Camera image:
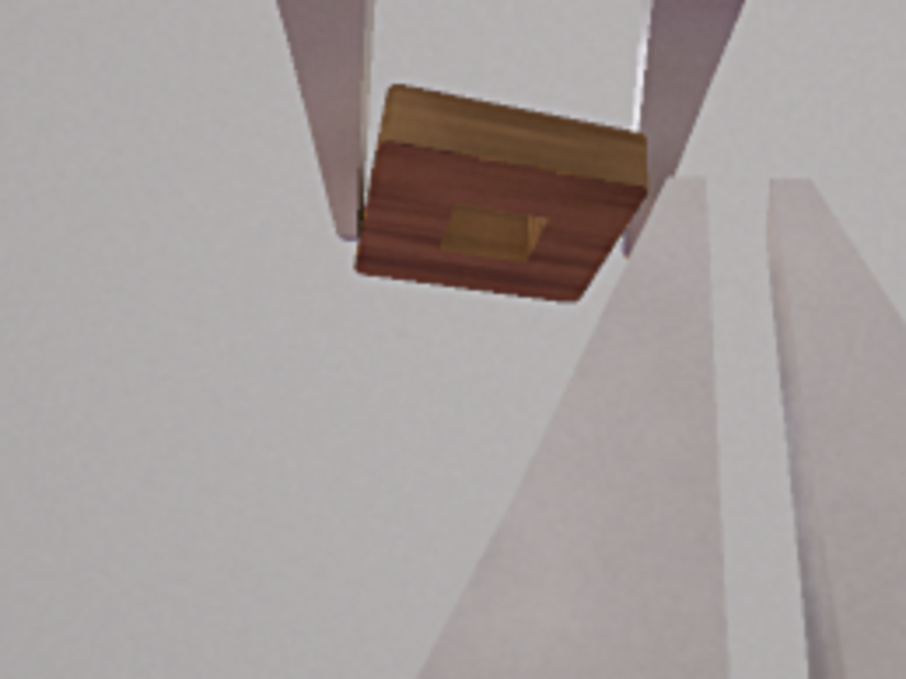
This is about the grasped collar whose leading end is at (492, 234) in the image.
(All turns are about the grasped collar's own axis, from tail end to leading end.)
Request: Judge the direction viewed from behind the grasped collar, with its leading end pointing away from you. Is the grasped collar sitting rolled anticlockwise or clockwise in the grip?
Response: anticlockwise

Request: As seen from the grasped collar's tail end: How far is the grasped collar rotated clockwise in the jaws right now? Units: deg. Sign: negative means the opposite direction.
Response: -10

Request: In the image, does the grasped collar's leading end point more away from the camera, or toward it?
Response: toward
